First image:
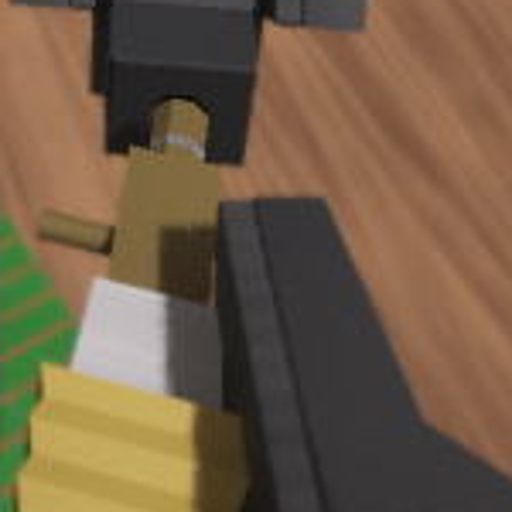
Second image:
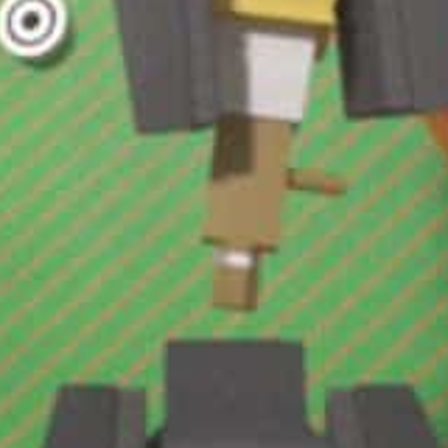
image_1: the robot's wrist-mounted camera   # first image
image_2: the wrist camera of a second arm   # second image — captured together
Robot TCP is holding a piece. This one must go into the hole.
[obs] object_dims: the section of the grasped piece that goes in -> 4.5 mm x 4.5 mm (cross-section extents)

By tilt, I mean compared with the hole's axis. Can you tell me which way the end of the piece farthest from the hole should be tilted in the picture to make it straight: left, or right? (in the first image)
Right
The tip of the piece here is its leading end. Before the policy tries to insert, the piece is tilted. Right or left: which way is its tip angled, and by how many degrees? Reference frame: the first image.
Right, 8 degrees
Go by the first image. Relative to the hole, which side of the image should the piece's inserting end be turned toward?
Left
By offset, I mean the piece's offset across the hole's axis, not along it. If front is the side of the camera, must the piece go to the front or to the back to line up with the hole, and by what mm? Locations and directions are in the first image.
To the back, 3.1 mm.
